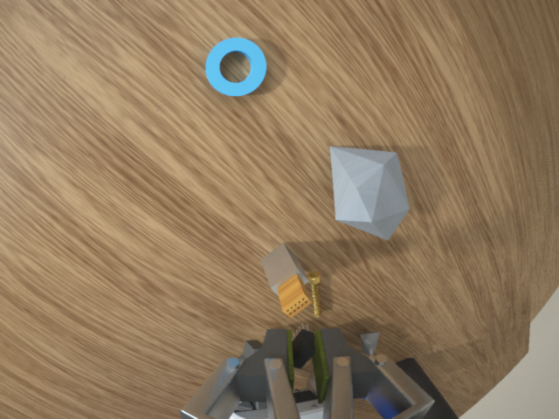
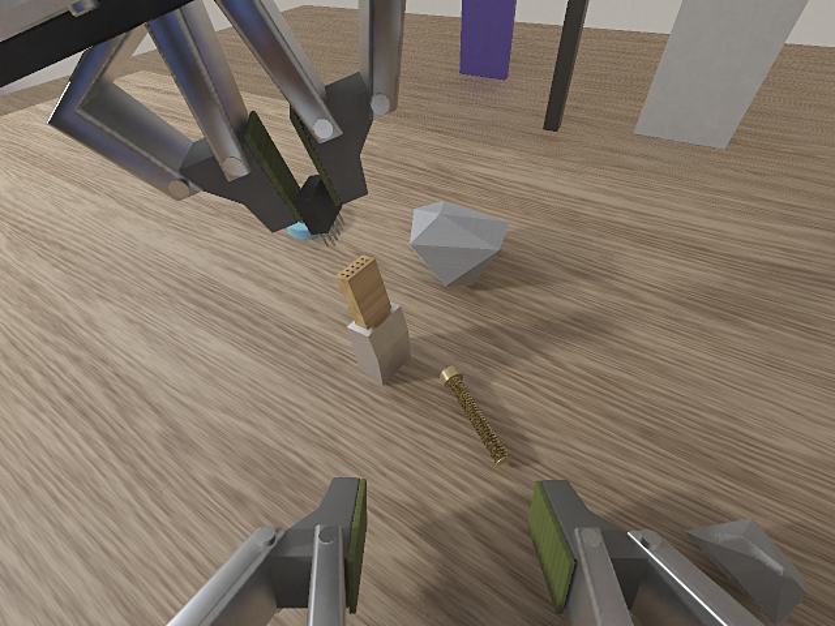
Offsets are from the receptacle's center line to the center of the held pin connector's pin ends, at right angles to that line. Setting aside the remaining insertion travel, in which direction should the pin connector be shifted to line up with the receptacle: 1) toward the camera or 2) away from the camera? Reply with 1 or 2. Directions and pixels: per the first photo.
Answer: 1
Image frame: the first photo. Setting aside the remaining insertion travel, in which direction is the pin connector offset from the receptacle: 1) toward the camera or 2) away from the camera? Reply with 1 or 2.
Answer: 2
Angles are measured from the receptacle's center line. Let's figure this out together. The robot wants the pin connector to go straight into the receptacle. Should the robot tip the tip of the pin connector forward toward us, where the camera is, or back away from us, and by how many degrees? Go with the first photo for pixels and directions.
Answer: Back away from us, 4 degrees.
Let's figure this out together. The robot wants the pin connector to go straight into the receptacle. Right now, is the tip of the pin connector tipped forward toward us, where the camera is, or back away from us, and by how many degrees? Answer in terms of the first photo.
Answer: Forward toward us, 4 degrees.
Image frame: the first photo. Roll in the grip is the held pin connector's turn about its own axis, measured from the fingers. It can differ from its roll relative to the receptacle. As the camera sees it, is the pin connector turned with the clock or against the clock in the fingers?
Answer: with
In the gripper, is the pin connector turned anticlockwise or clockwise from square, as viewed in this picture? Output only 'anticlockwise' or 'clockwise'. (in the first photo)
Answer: clockwise
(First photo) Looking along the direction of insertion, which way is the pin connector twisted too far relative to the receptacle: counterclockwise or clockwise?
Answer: counterclockwise
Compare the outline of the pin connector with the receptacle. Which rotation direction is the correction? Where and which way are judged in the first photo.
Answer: Clockwise
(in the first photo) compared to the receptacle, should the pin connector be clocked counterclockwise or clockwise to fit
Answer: clockwise
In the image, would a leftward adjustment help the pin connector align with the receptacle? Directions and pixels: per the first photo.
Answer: No
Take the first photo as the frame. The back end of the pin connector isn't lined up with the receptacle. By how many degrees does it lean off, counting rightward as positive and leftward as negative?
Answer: -8°
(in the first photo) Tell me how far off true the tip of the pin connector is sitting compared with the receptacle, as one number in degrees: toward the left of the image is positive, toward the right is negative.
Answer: -8°
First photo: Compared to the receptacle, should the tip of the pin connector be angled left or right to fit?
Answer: Left.
